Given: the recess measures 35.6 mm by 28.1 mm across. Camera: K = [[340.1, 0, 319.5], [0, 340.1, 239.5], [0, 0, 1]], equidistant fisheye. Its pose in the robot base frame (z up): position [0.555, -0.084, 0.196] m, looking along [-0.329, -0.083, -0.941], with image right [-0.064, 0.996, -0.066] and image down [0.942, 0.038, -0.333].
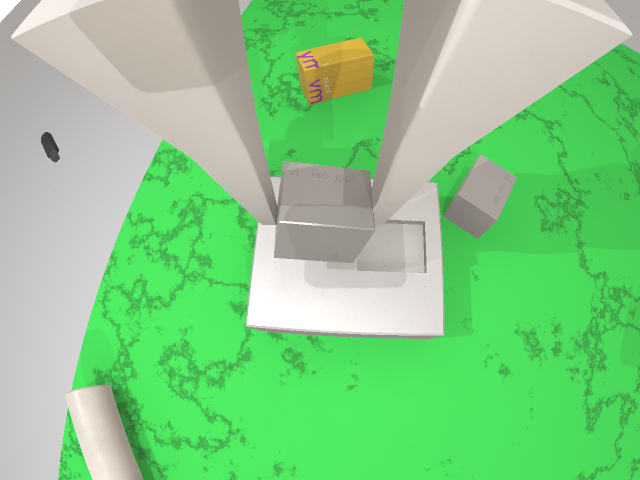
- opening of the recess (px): (392, 245)
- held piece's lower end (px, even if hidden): (314, 233)
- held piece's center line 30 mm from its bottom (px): (326, 196)
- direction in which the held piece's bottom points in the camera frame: [-0.18, 0.43, 0.88]
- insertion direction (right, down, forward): [0.07, 0.33, 0.94]
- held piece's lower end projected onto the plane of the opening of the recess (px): (317, 248)
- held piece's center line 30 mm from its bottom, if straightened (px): (307, 204)

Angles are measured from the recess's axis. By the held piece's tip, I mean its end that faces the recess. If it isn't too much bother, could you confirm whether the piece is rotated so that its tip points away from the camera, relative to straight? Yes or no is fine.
No

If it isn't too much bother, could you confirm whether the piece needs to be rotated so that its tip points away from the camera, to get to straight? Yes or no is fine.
Yes

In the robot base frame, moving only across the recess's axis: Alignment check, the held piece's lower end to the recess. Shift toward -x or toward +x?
-x

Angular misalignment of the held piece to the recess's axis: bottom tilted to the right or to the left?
left

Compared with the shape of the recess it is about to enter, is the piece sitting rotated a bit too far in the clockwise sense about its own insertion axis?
No

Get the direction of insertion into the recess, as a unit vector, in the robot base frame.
[0.00, 0.00, -1.00]

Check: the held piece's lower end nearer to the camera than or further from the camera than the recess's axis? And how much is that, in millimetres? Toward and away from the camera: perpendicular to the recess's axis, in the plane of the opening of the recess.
nearer, 5.7 mm

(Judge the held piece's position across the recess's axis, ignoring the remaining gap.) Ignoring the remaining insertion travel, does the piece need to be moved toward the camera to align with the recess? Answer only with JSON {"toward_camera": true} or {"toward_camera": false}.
{"toward_camera": false}

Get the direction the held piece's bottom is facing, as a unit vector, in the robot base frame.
[0.13, -0.23, -0.96]

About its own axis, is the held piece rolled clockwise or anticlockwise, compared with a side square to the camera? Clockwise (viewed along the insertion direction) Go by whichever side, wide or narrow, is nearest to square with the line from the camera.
anticlockwise

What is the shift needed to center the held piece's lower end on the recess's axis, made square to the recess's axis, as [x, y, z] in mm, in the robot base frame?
[-3.2, 38.2, 0.0]
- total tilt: 15°
